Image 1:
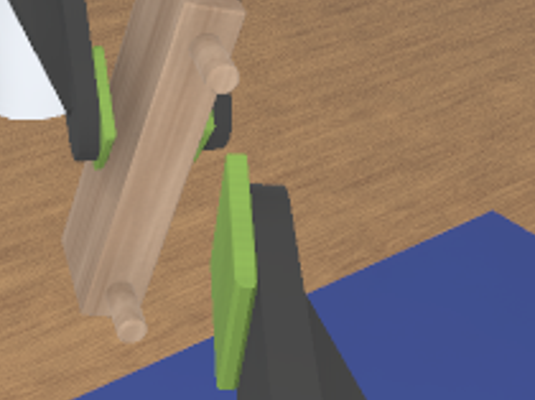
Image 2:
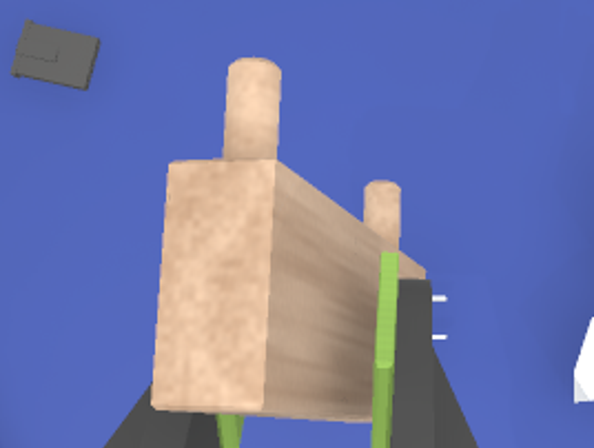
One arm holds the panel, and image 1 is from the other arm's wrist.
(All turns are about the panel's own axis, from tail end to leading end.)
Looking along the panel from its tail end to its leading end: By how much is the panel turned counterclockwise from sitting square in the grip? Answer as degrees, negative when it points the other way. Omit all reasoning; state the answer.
15

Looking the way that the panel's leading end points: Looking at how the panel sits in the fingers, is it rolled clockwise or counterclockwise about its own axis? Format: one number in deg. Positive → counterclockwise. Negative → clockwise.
15

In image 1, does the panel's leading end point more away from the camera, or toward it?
toward
